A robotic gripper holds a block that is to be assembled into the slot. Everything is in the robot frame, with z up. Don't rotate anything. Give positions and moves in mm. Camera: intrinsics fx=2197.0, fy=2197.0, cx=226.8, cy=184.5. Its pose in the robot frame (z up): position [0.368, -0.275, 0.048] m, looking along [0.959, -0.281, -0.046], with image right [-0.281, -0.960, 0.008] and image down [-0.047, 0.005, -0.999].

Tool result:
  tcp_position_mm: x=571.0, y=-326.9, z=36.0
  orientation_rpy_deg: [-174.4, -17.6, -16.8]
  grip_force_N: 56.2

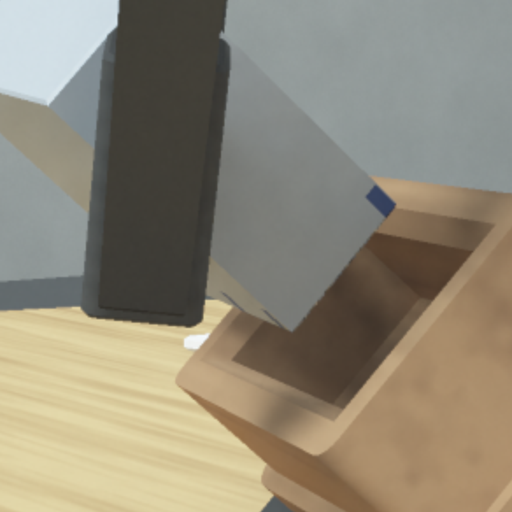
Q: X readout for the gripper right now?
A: 571.0
